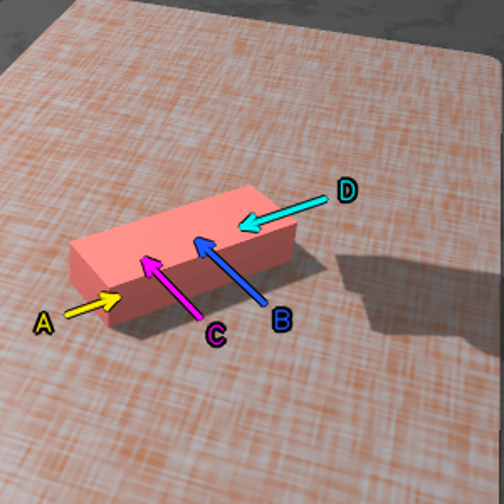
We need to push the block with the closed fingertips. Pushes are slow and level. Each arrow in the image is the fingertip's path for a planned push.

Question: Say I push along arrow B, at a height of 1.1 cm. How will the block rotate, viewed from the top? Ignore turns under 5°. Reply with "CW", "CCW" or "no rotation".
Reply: CCW
